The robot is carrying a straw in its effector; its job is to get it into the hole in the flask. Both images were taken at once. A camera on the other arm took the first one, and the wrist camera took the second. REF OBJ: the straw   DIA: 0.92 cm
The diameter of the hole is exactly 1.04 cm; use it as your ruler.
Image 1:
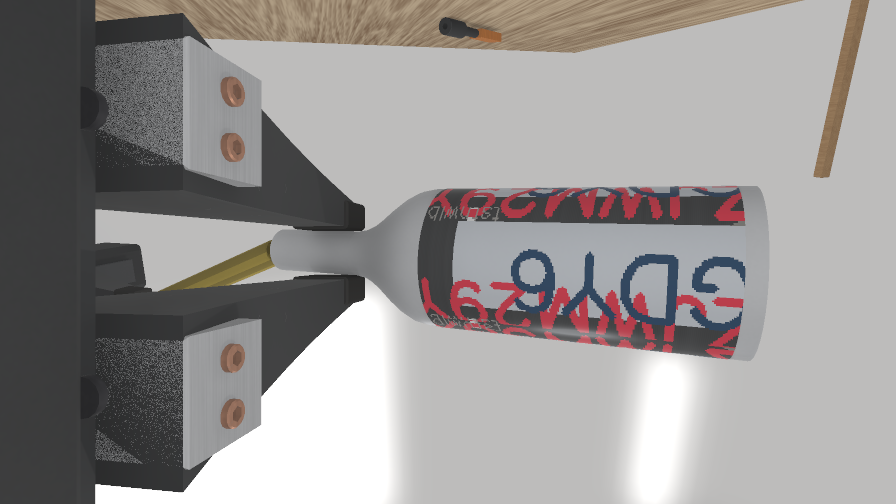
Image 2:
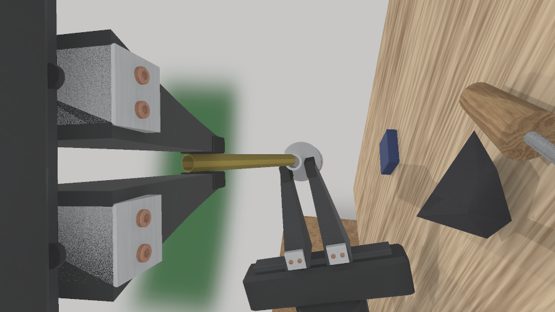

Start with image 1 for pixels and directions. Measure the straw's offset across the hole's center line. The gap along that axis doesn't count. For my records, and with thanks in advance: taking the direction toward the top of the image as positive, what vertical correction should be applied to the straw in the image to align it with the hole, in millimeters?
+1 mm
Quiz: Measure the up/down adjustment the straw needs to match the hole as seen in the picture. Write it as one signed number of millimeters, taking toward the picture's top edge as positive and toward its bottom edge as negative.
+1 mm
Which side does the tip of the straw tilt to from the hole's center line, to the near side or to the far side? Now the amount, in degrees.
4° to the near side
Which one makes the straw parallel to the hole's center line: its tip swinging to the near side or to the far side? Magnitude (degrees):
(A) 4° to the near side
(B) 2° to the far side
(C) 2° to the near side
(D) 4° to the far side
D
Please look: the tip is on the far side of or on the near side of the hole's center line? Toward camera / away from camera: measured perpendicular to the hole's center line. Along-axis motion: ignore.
Far side
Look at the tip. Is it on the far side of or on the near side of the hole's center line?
Far side
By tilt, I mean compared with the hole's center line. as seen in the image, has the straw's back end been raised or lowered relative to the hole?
it's been lowered.
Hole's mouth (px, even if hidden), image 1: (284, 249)
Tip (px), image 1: (276, 252)
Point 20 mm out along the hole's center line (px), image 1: (241, 247)
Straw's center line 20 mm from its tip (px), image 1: (238, 268)
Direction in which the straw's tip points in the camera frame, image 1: [0.86, -0.30, -0.42]
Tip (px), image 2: (290, 159)
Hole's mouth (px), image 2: (293, 161)
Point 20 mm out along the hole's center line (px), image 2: (289, 162)
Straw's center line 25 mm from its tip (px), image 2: (274, 160)
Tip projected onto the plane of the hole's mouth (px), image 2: (291, 159)
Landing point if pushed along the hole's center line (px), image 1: (288, 252)
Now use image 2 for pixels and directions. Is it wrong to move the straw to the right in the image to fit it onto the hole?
No
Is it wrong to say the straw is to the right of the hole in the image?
Yes
